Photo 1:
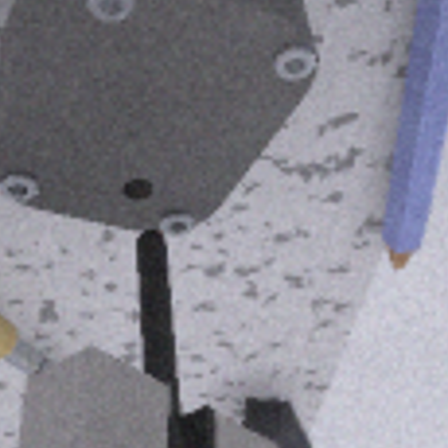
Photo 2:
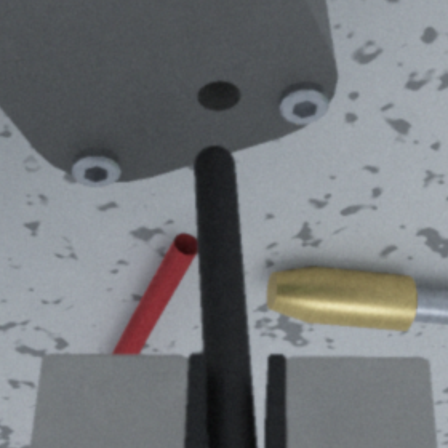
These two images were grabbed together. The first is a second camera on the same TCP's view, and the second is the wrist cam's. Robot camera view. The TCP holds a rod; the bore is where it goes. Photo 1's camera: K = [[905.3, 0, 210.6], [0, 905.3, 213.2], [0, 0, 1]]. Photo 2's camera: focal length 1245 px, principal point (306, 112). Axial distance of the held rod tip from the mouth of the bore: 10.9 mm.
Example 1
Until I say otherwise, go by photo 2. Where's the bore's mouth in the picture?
(219, 96)
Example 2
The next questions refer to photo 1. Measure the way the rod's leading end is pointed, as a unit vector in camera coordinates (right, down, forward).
[-0.10, -0.78, 0.62]
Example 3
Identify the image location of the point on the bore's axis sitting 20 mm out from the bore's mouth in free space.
(145, 294)
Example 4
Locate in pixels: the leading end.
(150, 232)
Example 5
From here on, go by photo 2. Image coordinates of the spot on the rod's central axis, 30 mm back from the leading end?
(229, 392)
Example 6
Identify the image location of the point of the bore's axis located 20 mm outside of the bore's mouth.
(228, 232)
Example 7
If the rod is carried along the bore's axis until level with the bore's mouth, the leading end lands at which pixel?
(209, 79)
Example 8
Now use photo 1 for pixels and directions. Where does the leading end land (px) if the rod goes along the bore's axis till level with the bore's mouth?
(146, 177)
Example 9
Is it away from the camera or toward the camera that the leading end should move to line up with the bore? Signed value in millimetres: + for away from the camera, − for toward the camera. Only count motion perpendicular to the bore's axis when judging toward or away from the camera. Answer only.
2.7
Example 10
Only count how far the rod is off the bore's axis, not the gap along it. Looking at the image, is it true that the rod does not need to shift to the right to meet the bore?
Yes
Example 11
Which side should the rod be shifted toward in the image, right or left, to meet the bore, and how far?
Left, 1.4 mm
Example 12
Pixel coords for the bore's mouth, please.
(138, 189)
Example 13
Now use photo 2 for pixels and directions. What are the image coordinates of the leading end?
(213, 150)
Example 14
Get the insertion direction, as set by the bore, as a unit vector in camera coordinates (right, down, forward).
[-0.10, -0.73, 0.67]
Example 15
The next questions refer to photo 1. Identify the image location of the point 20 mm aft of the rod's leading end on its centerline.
(158, 349)
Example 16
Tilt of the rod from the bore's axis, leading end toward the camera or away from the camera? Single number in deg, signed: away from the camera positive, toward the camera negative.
0.0
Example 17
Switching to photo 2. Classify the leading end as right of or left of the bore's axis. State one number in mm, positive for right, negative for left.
-1.0
